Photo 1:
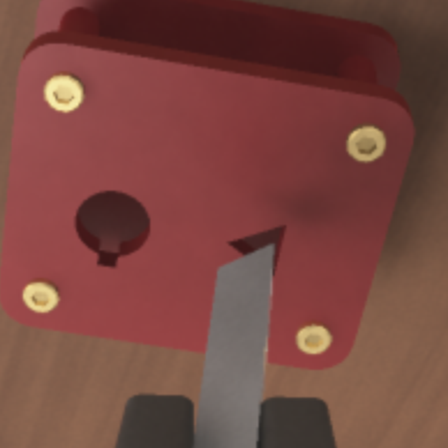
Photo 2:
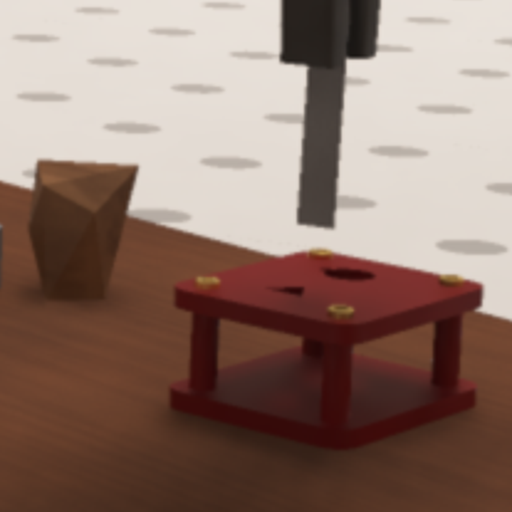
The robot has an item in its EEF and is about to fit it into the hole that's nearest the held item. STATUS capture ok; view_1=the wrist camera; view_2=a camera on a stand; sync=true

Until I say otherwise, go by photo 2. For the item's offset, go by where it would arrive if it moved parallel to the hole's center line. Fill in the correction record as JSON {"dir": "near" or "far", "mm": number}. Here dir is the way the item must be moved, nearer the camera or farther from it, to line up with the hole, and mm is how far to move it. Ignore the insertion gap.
{"dir": "far", "mm": 1}
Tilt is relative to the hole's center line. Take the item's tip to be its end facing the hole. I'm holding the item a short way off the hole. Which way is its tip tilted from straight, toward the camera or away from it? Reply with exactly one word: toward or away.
toward
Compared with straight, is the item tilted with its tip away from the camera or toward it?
It's tilted with its tip toward the camera.
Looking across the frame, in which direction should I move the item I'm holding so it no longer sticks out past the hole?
To the left.
